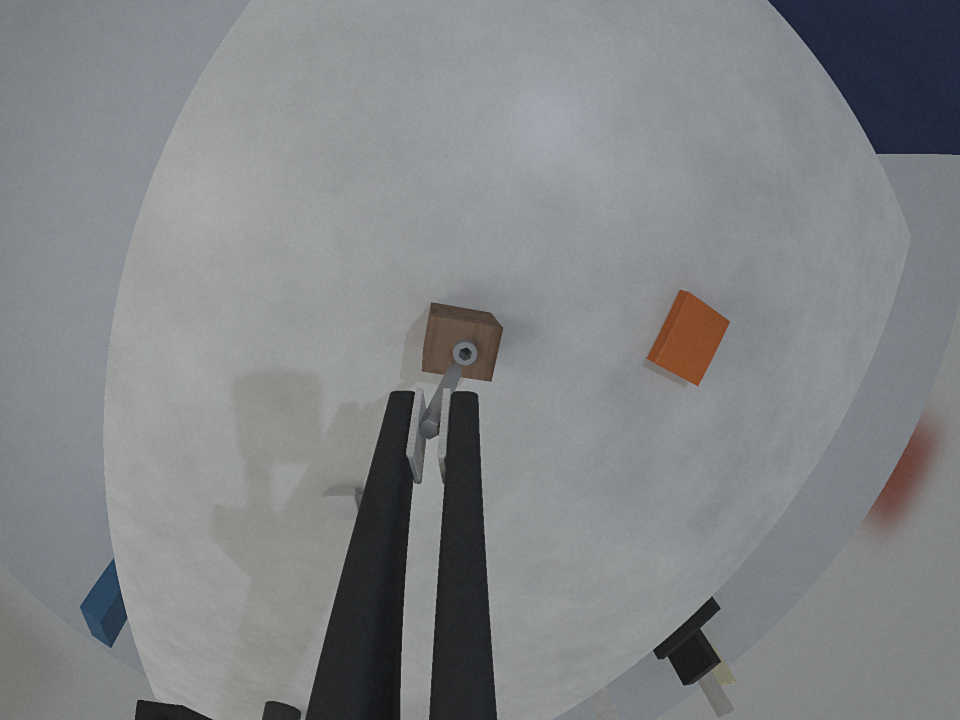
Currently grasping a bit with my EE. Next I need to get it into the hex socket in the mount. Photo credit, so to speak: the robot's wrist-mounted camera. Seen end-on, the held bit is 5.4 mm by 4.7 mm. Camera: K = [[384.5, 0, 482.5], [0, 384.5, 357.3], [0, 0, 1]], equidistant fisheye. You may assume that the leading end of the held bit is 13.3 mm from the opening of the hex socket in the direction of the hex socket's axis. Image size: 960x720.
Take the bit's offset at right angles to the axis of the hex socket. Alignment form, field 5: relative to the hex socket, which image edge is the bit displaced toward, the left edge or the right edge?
Left edge
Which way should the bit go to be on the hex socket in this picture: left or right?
right
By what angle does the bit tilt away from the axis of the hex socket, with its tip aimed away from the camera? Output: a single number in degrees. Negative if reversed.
6
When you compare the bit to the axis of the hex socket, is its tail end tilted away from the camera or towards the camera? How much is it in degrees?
towards, 6°
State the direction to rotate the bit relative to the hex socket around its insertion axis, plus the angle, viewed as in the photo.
clockwise, 12°
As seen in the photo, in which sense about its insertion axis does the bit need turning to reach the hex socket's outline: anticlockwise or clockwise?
clockwise
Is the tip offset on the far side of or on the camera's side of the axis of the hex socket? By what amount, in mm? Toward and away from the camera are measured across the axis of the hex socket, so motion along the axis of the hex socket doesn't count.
far side, 0.3 mm
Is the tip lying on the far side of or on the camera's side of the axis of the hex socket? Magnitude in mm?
far side, 0.3 mm
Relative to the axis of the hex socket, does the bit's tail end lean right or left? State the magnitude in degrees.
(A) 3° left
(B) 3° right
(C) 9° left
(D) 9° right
C
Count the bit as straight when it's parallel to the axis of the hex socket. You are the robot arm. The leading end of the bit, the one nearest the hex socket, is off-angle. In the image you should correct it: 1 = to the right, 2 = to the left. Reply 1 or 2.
2
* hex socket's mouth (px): (465, 354)
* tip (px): (455, 368)
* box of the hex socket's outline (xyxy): [458, 347, 472, 360]
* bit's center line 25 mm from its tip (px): (446, 388)
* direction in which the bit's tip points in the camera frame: [0.05, -0.23, 0.97]
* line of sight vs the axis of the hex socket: 18°
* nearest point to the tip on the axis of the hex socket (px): (468, 364)
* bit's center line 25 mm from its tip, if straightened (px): (461, 393)
